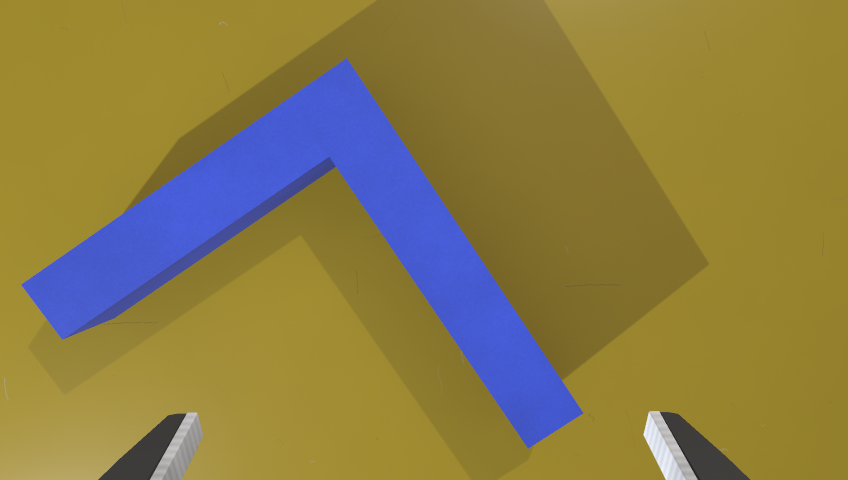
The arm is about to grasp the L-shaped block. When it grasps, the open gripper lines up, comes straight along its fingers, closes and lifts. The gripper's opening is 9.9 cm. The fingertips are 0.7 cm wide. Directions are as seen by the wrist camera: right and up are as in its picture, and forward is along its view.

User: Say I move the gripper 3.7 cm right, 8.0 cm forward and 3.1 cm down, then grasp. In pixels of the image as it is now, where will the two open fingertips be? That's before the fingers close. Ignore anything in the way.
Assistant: (389, 431) and (653, 431)

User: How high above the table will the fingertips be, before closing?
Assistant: 1.1 cm

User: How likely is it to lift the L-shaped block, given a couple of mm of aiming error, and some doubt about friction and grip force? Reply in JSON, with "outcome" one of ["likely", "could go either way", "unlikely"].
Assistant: {"outcome": "unlikely"}
